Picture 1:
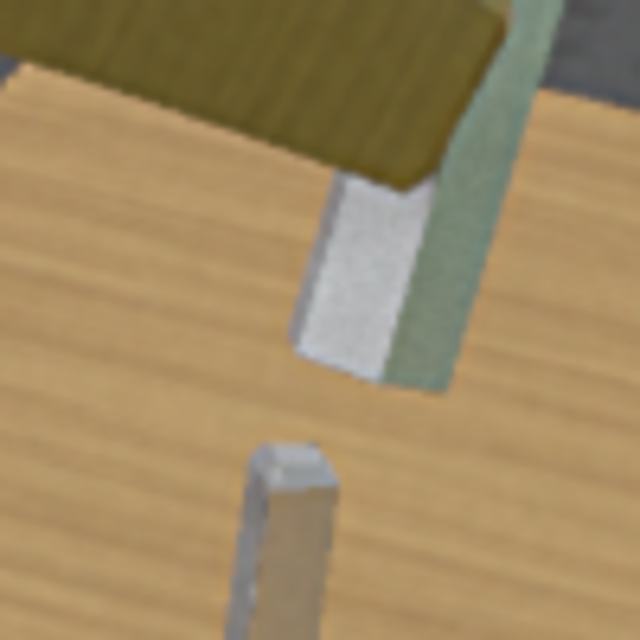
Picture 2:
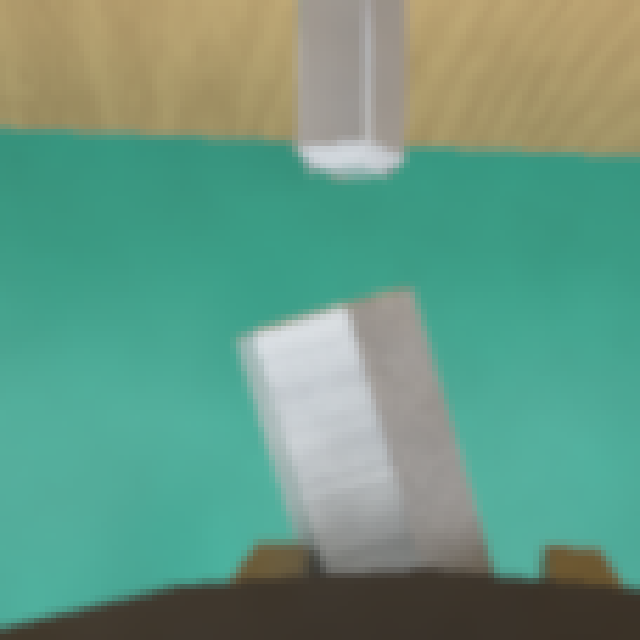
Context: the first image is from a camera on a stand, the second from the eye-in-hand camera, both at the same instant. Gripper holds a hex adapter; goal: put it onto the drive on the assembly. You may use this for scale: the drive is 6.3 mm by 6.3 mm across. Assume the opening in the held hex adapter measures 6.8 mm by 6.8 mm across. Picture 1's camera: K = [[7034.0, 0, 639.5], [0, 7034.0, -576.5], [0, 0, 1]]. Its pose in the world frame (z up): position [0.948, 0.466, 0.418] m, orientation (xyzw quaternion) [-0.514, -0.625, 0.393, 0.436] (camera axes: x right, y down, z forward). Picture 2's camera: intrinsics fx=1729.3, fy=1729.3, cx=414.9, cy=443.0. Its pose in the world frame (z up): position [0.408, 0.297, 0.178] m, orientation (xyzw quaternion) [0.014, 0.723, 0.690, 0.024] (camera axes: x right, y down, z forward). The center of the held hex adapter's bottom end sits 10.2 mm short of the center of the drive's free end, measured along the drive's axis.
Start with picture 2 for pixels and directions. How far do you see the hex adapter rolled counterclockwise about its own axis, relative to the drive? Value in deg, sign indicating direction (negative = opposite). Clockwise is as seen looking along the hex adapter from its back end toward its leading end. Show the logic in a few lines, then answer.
Across its leading end, its midline runs from [241, 337] to [405, 287]
Matched to the drive, that would run from [250, 335] to [398, 289]
So it's rolled about 13° clockwise
Answer: -13

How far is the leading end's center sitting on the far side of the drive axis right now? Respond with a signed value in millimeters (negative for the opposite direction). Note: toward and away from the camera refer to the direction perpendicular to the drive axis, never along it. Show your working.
Picture 2: leading end at [322, 312], drive at [350, 171]
Picture 1: leading end at [365, 367], drive at [296, 454]
Let g be the gap along the axis, d the offset away from picture 2's camera, and s the offset to the right in picture 2
s ≈ -2.0 mm
In picture 2 it looks 11.0 mm out along the axis: 0.98 g + 0.2 d = 11.0
In picture 1 it looks 4.6 mm across the axis (right is positive): 0.98 d + 0.17 s = 4.6
Solving: g = 10.2 mm, d = 5.0 mm
Answer: +5.0

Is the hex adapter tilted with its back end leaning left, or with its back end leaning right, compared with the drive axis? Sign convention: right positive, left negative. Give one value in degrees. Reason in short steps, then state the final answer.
Leading end at [322, 312]
20 mm back along its center line: [394, 554]
If it were straight, that would be at [317, 567]
The difference has a component of 76.5 px right
At about 12.69 px/mm, that's 76.5 / 12.69 = 6.0 mm
Its back end leans asin(6.0 / 20) = 17° that way, so its leading end points left
Answer: +17

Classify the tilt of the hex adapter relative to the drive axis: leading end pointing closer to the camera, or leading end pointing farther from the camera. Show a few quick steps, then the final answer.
If it were straight, the hex adapter would be seen about 83° from end-on
It's seen about 89° from end-on
Its back end leans 89 - 83 = 6° farther from the camera, so its leading end points closer to the camera
Answer: closer
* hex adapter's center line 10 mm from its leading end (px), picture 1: [400, 251]
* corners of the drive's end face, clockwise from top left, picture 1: [258, 441], [317, 439], [335, 468], [276, 470]
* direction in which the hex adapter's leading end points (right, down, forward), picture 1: [-0.28, 0.96, 0.02]
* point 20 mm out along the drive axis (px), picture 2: [346, 434]
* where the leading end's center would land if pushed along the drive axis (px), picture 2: [324, 184]
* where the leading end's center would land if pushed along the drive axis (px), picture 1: [349, 477]

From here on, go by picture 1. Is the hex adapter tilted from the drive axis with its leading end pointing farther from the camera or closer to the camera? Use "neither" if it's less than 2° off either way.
closer

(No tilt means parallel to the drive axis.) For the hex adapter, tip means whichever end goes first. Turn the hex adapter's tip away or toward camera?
away
